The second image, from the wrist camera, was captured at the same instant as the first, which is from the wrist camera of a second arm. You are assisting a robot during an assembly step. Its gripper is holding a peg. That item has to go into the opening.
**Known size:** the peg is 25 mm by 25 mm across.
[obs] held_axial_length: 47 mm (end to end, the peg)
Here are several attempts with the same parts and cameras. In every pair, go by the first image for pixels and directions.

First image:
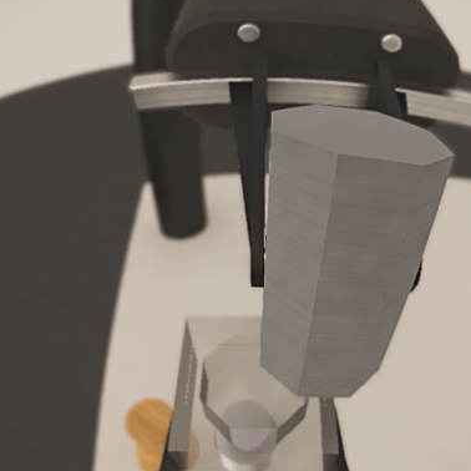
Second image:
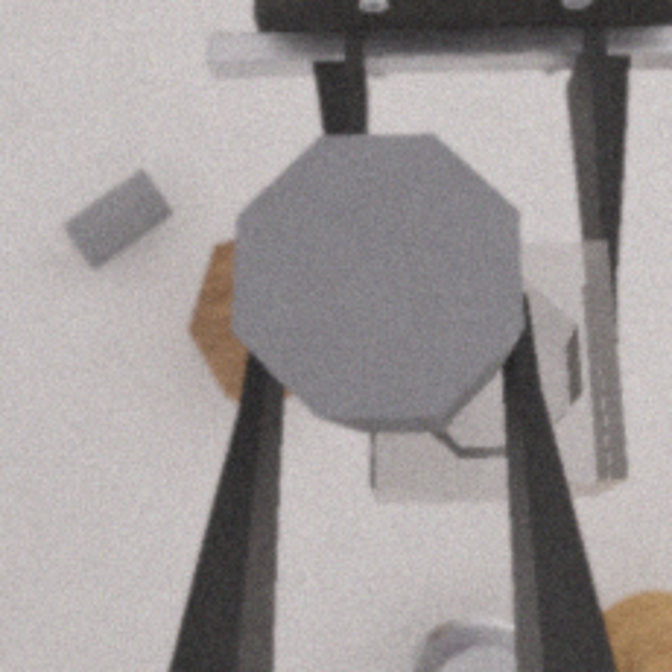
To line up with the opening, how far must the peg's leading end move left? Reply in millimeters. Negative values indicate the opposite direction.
14

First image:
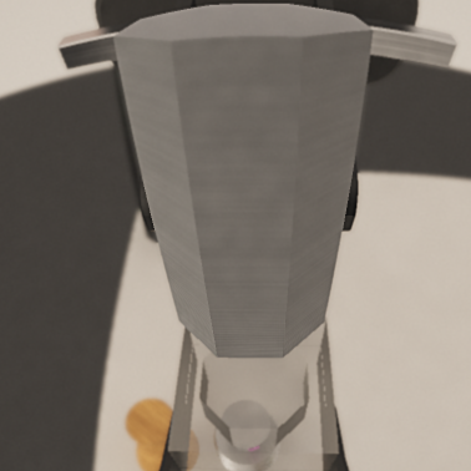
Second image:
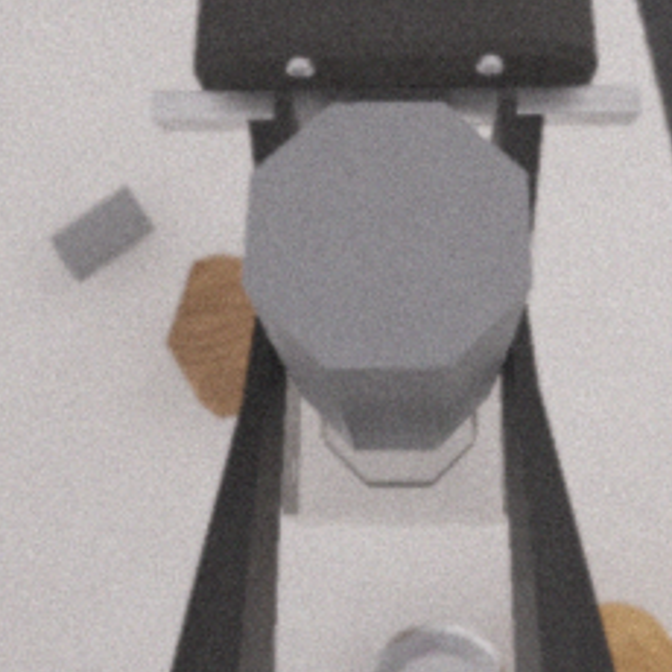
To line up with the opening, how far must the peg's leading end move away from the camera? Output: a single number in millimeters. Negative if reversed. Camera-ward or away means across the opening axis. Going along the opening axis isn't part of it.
0
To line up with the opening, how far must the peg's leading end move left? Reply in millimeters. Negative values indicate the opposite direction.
0

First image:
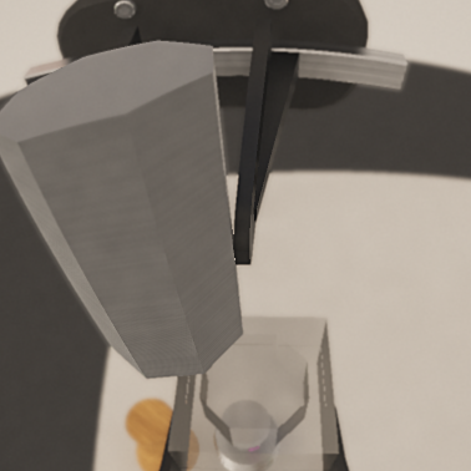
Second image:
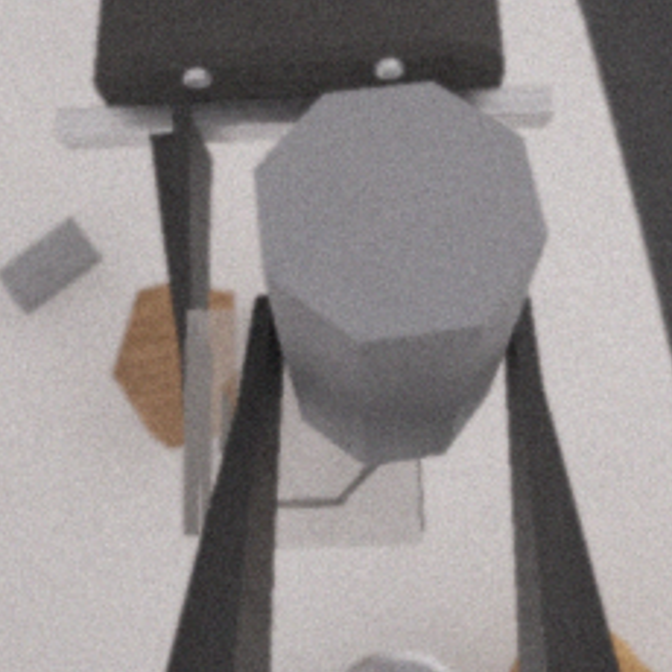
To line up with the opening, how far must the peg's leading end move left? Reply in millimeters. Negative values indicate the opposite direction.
-14
